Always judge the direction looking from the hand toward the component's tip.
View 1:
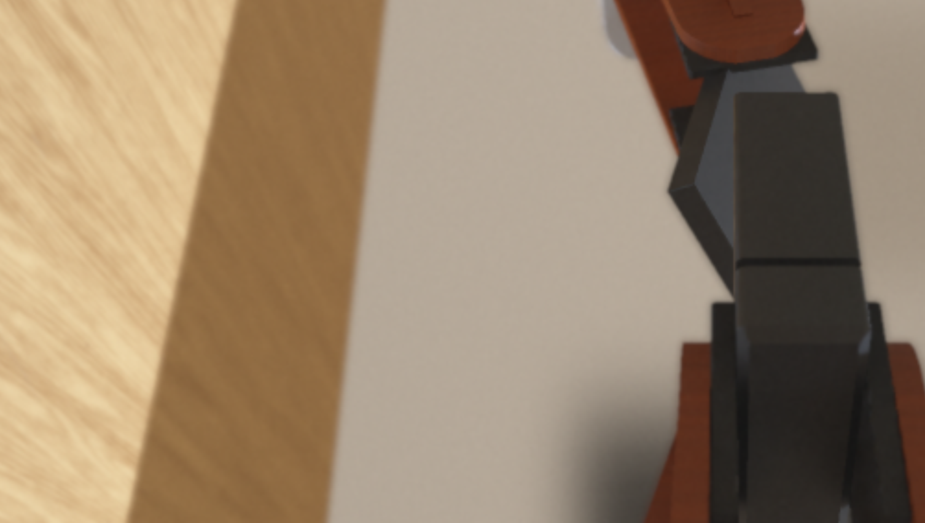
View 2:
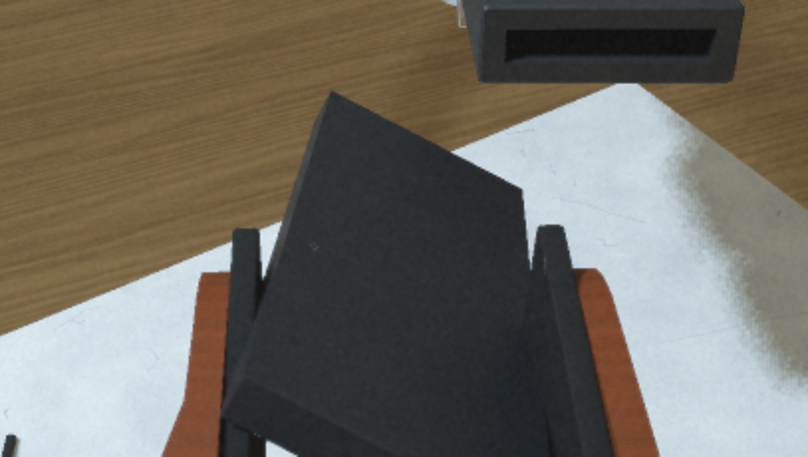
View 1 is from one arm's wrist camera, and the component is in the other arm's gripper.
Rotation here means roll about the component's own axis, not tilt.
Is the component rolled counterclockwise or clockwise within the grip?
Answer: clockwise
